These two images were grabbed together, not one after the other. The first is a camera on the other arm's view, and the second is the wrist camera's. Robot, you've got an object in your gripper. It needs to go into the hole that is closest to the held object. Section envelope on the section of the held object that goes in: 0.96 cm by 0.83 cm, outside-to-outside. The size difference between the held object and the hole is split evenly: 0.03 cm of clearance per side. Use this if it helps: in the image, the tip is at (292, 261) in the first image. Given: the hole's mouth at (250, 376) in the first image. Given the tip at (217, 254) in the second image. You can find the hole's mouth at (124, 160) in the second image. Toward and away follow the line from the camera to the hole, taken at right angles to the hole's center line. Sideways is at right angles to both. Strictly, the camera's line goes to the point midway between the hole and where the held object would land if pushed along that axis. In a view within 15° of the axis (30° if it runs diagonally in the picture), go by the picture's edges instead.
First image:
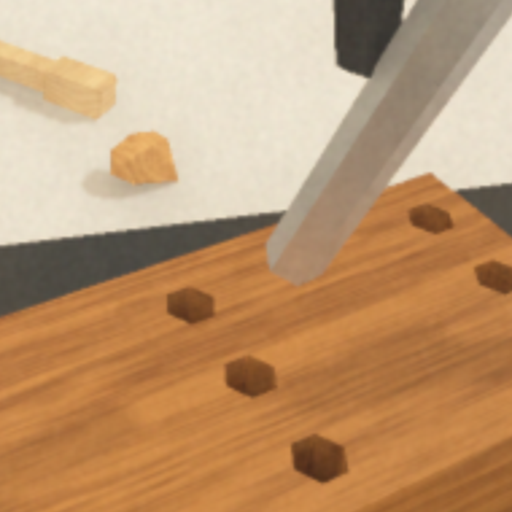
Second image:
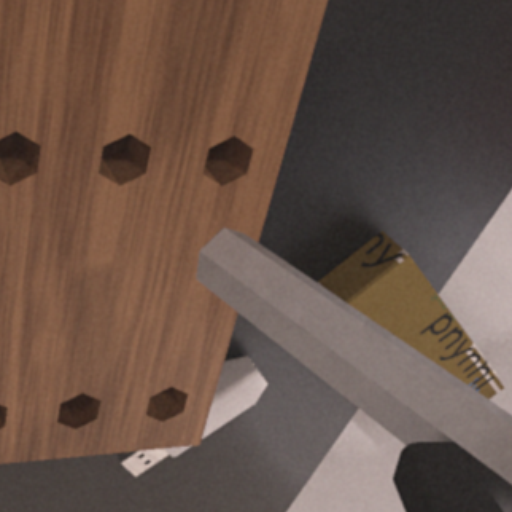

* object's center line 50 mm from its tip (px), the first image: (449, 28)
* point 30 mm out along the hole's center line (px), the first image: (275, 244)
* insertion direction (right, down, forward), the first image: [-0.04, 0.74, 0.67]
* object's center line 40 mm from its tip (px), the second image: (483, 448)
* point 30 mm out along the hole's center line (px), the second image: (189, 255)
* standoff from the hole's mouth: 30.0 mm
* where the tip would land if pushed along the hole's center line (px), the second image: (147, 159)
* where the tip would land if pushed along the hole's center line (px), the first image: (265, 392)

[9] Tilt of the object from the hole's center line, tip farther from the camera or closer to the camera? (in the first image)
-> farther

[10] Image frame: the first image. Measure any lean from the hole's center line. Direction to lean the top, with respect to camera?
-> Away from the camera.

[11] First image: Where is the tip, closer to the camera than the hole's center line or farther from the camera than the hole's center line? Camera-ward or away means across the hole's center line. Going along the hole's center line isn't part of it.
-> closer

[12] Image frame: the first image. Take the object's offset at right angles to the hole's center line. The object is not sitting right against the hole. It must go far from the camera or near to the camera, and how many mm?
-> Far from the camera, by 3.0 mm.

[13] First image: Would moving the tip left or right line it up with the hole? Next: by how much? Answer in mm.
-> left, 3.0 mm

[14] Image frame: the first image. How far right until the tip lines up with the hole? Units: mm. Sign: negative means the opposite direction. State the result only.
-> -3.0

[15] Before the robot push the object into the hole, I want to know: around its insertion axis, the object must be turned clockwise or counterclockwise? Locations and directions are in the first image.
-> Clockwise

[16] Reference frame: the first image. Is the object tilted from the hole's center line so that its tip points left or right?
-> left

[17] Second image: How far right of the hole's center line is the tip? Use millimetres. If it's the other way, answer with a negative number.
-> 3.3

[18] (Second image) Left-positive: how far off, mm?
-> -3.3 mm
